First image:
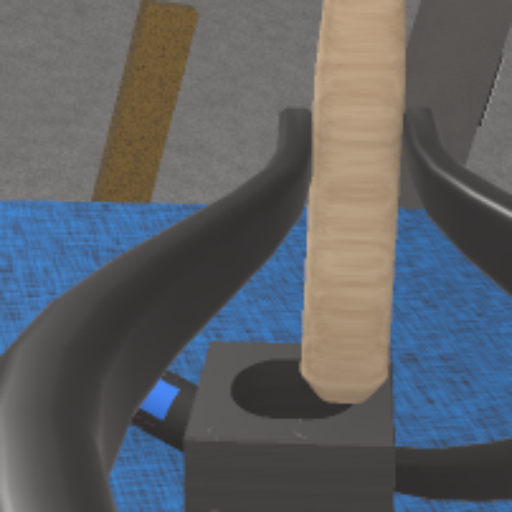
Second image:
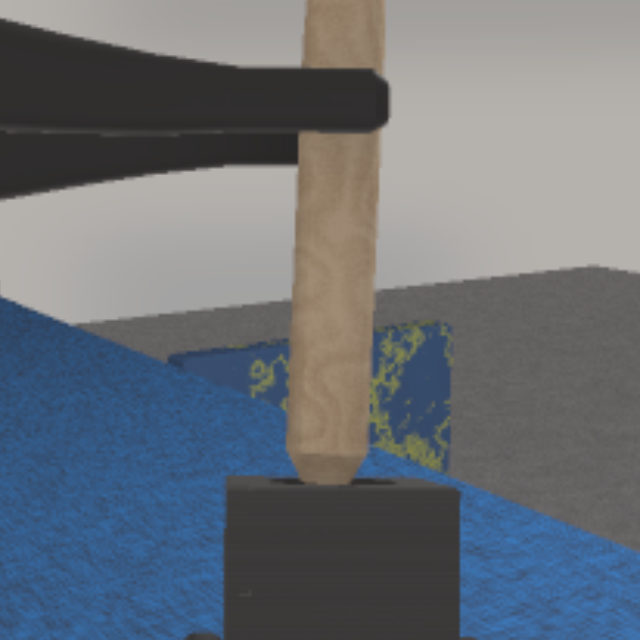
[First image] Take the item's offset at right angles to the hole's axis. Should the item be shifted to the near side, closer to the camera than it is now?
No
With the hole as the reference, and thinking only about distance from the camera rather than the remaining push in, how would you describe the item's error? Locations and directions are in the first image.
Closer to the camera than the target
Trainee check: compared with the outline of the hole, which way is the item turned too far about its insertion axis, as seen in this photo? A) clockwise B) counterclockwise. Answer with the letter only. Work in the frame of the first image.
B
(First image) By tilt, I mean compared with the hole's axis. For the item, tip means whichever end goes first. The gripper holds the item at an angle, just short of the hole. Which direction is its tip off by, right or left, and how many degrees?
Left, 2 degrees
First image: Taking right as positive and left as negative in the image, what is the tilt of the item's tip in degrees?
-2°
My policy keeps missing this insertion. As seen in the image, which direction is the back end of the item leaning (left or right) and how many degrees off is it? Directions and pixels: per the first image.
Right, 2 degrees
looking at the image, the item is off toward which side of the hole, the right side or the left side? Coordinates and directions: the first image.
the right side
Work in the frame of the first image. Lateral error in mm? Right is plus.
8.4 mm
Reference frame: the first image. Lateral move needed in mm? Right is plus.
-8.4 mm
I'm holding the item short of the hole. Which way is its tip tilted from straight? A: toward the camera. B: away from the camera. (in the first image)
A
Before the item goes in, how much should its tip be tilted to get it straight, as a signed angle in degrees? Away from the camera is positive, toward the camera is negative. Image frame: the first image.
+2°
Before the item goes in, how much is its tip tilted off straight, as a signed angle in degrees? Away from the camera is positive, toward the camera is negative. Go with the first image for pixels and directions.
-2°
